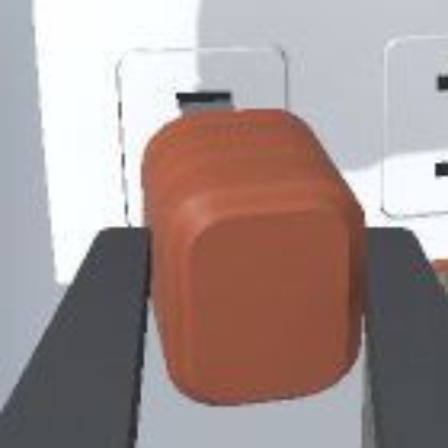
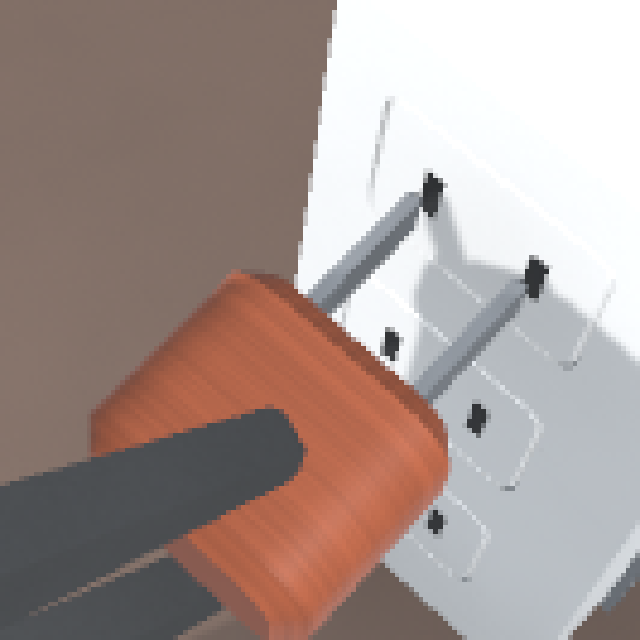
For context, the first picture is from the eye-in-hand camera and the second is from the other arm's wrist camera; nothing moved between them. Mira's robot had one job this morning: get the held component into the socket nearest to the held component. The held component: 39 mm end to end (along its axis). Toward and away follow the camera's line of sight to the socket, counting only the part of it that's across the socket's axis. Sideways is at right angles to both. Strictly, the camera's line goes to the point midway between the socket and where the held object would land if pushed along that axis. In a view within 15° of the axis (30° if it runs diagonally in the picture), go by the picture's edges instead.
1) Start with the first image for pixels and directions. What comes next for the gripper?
Tilt the held component's rear end 6.2 deg left, pivoting on its leading end. Then slide it straight in.
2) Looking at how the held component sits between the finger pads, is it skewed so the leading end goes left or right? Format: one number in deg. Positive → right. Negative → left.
-11.3
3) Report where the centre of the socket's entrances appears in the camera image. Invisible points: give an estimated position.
x=206, y=144
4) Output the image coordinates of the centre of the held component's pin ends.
x=206, y=152
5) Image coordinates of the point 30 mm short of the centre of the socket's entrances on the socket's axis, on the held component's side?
x=220, y=261
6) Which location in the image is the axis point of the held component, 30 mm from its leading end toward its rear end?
x=252, y=267
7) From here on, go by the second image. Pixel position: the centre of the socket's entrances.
x=481, y=236
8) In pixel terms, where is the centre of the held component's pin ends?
x=466, y=249
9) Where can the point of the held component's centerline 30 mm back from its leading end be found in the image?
x=247, y=476
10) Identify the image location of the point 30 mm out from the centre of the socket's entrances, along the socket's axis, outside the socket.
x=262, y=446
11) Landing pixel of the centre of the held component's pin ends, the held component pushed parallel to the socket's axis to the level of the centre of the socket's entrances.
x=481, y=235
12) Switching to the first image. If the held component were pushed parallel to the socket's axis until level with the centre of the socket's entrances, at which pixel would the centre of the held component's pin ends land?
x=205, y=145
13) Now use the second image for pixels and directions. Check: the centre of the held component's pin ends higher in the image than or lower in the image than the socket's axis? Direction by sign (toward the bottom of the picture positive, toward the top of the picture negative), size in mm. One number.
0
